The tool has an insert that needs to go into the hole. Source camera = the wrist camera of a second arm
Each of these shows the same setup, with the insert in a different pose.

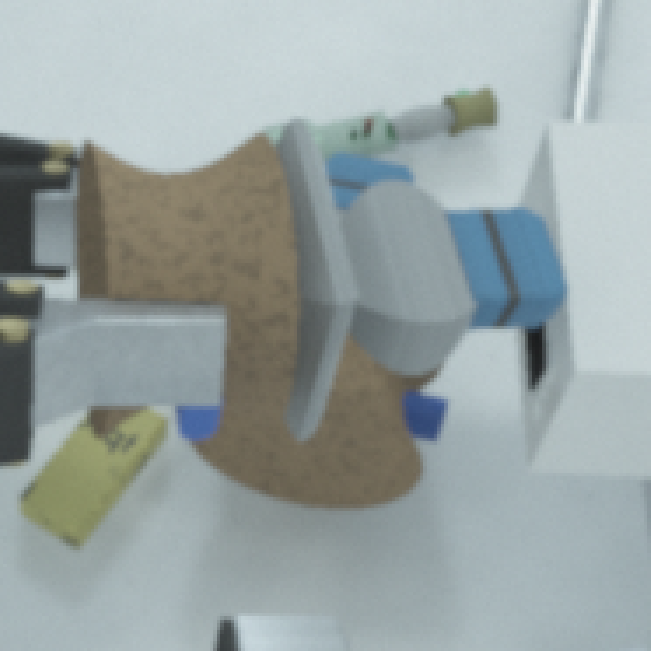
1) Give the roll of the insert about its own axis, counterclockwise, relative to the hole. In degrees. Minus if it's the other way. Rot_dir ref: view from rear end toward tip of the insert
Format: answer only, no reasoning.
+5
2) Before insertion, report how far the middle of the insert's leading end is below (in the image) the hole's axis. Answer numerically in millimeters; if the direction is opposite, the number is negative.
-10.5
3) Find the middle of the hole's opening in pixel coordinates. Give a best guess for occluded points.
[534, 331]
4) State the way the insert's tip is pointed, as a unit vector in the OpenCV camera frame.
[1.00, -0.05, 0.04]

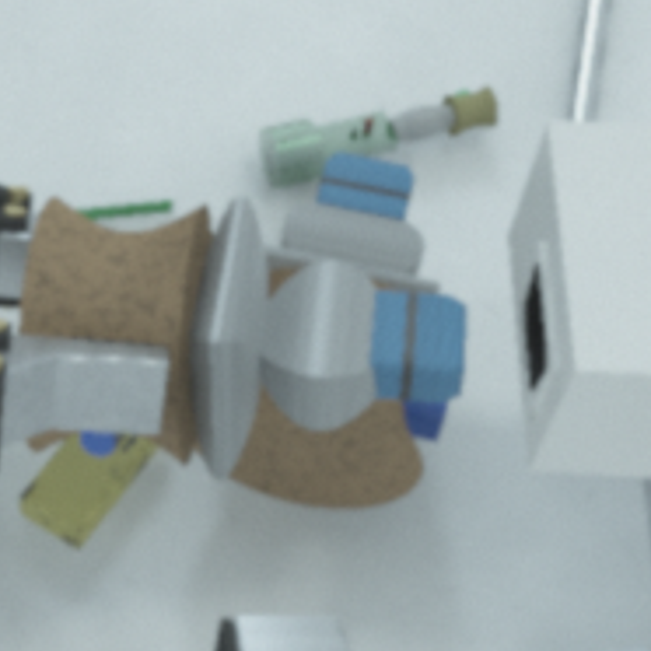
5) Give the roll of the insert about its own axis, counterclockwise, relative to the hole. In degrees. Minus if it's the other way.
+12
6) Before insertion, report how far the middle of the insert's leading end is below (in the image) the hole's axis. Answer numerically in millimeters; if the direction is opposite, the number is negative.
+4.4
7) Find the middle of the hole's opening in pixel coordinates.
[534, 331]
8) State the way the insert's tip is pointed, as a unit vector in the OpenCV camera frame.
[0.97, 0.08, -0.24]

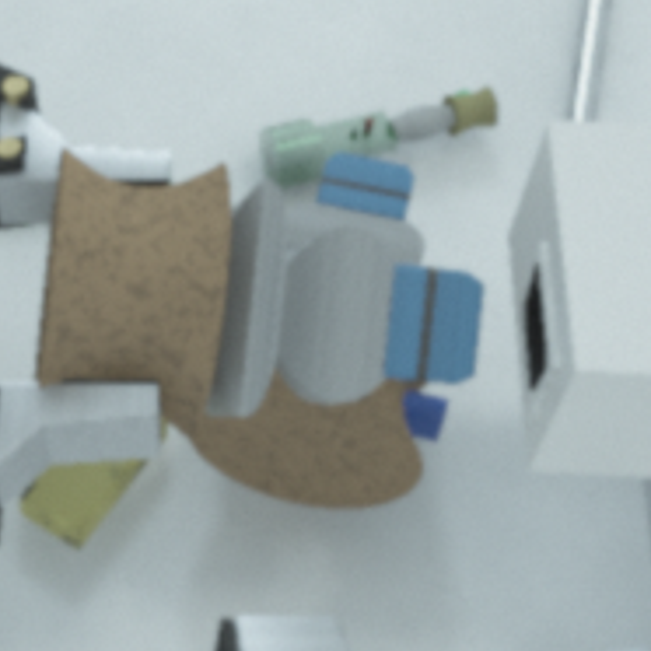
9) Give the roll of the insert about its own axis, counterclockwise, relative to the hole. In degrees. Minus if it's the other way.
-30
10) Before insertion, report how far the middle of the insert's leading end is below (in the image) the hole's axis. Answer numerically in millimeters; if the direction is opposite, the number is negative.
+0.6
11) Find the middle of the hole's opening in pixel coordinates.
[534, 331]
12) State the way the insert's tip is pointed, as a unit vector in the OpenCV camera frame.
[0.99, 0.11, 0.00]

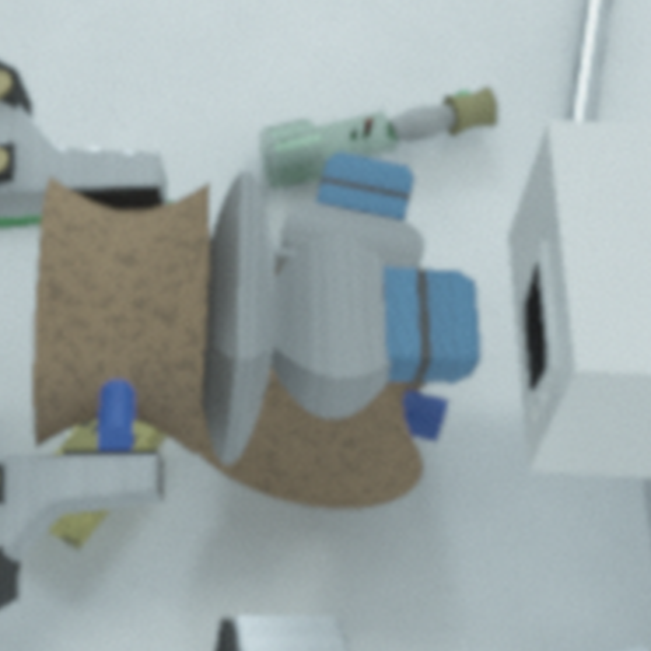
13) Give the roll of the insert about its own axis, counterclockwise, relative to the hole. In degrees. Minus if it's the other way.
0
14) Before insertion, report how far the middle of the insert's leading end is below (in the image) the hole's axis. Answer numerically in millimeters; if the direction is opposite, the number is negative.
+0.5
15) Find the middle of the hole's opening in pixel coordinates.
[534, 331]
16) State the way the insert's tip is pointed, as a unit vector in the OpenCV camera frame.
[0.99, 0.05, -0.10]

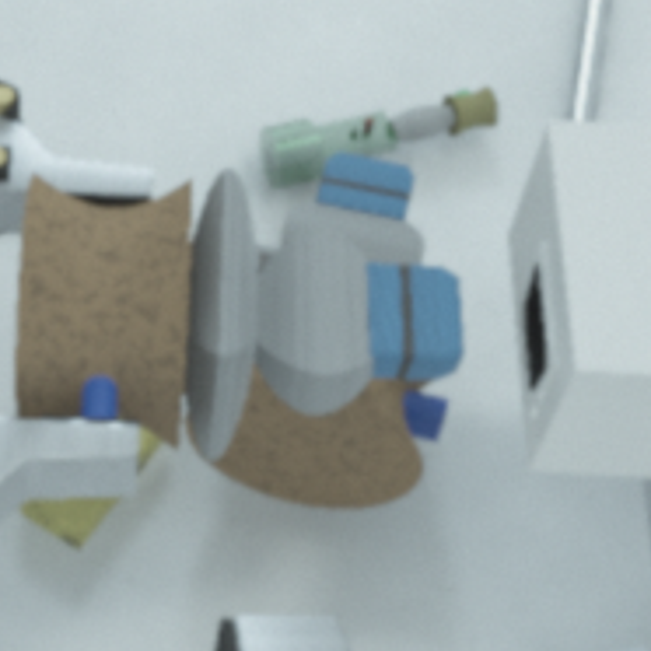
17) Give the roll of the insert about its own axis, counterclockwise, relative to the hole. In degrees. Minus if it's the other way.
0
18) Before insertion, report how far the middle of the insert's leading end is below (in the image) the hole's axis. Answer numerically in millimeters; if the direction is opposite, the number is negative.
0.0
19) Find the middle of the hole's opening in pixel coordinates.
[534, 331]
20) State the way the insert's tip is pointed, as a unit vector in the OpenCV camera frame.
[0.99, 0.05, -0.10]

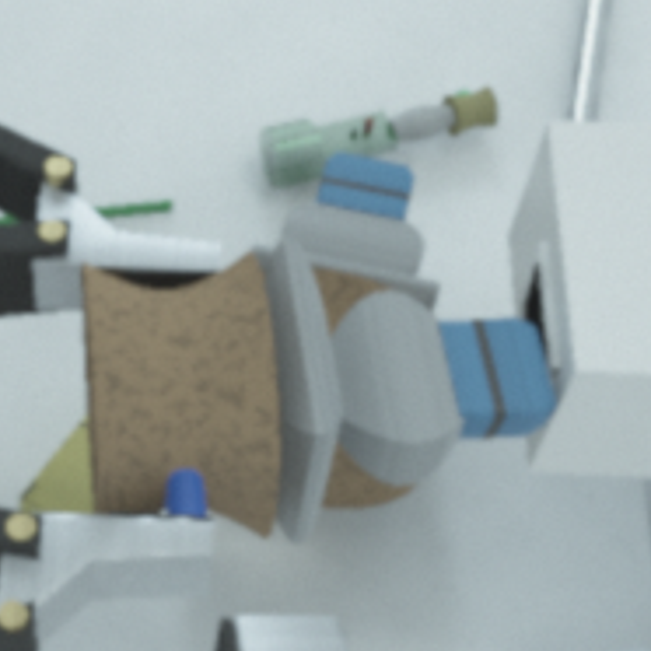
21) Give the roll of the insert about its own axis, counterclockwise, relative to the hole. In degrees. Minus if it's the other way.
+2
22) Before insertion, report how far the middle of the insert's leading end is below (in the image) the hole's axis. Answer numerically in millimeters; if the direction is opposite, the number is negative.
+8.2
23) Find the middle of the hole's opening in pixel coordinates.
[534, 331]
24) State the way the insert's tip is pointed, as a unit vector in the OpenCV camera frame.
[1.00, -0.05, -0.03]

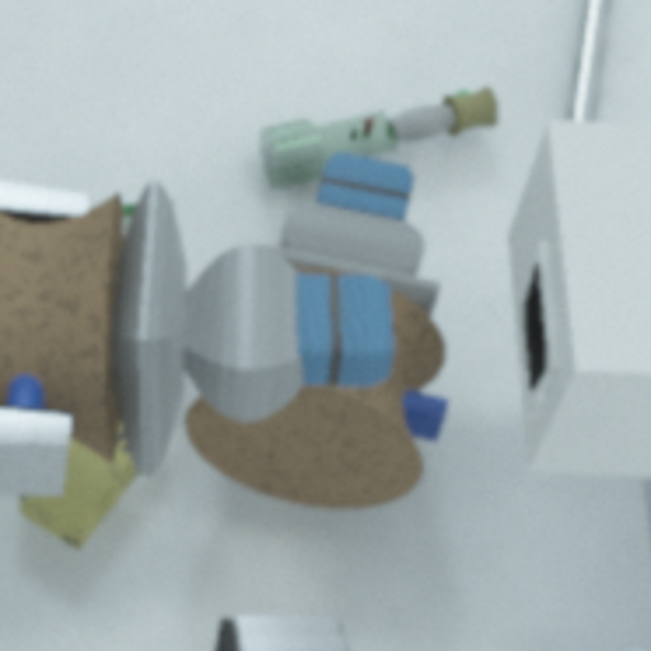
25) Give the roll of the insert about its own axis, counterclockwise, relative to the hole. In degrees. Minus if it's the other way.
+10
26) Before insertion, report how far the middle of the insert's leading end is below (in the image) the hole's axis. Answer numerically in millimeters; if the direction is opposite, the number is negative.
+1.7
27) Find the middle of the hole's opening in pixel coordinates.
[534, 331]
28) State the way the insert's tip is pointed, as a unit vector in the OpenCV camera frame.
[0.99, 0.03, -0.14]

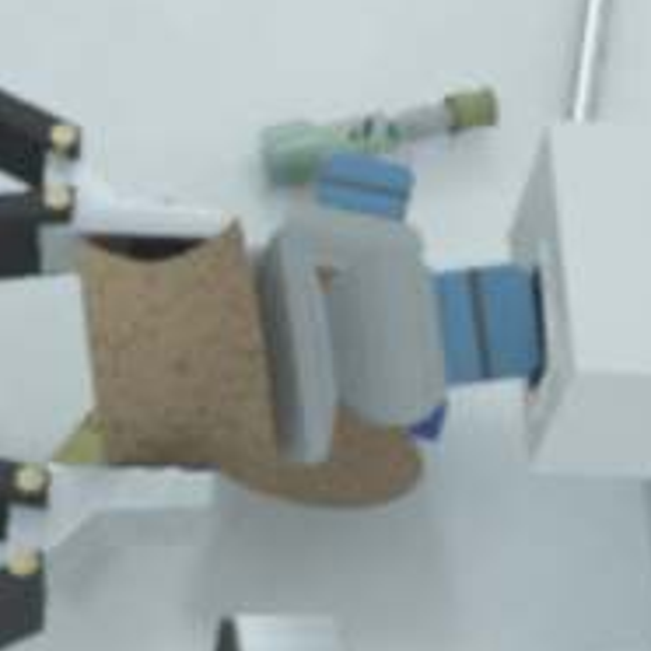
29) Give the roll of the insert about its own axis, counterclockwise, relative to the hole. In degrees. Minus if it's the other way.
-30
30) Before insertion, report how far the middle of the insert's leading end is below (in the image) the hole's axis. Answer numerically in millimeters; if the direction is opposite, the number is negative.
-2.0
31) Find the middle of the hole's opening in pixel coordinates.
[534, 331]
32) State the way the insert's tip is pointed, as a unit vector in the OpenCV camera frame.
[0.99, -0.13, -0.09]
